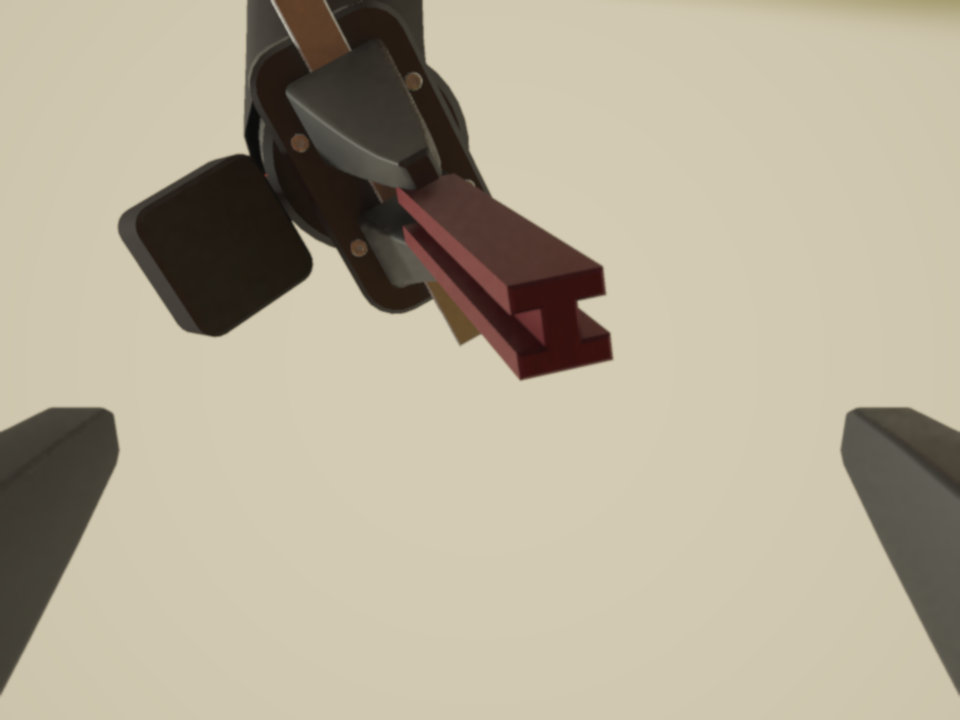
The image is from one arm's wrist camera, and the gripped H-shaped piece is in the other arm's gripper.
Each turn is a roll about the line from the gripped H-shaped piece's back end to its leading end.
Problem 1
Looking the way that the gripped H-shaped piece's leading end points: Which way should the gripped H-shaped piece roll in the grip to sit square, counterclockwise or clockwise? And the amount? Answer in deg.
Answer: 18.2° clockwise
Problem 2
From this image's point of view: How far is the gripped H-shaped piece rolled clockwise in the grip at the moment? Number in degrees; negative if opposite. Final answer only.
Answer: 18.2
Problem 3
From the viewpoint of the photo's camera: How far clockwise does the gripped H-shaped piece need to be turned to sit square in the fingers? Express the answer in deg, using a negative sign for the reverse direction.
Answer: -18.2
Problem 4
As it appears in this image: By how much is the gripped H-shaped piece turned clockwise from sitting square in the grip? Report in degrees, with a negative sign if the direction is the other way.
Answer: 18.2
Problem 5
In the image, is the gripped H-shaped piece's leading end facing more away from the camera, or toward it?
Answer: Toward
